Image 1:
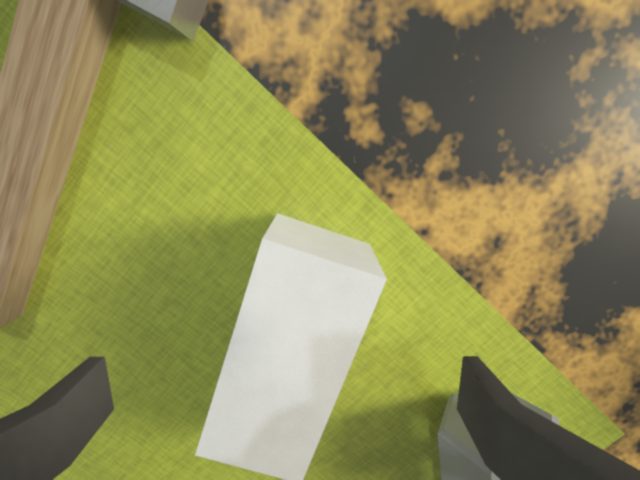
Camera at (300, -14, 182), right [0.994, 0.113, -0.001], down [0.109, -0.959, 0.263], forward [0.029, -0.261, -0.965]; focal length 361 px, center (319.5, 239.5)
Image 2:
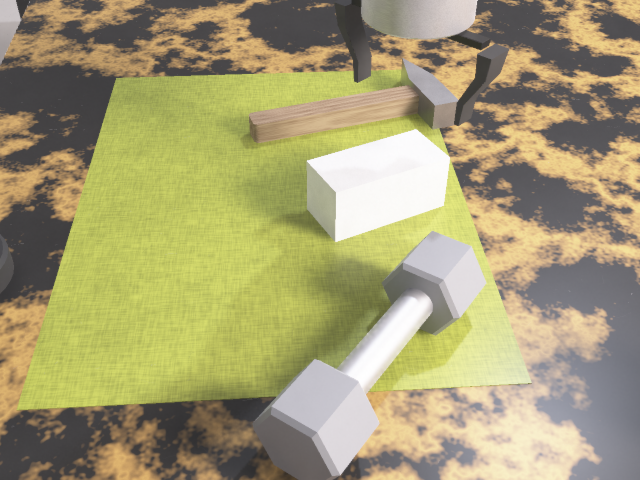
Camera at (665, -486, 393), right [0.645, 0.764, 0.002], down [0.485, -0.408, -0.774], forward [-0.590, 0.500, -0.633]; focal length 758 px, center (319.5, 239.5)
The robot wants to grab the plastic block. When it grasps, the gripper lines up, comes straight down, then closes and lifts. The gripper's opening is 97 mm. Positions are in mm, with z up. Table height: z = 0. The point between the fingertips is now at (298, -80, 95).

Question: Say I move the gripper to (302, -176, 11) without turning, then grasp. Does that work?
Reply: No

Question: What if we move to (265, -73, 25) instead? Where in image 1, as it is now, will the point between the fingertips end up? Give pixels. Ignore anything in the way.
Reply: (228, 263)

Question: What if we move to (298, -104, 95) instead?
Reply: (277, 453)

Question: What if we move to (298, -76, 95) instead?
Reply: (285, 371)

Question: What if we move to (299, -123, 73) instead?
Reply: (282, 445)
